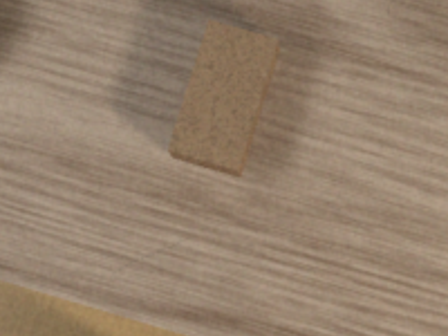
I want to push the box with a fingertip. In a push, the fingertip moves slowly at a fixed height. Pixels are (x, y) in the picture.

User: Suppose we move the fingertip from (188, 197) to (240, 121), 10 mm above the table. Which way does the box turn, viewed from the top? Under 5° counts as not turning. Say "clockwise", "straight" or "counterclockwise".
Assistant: counterclockwise
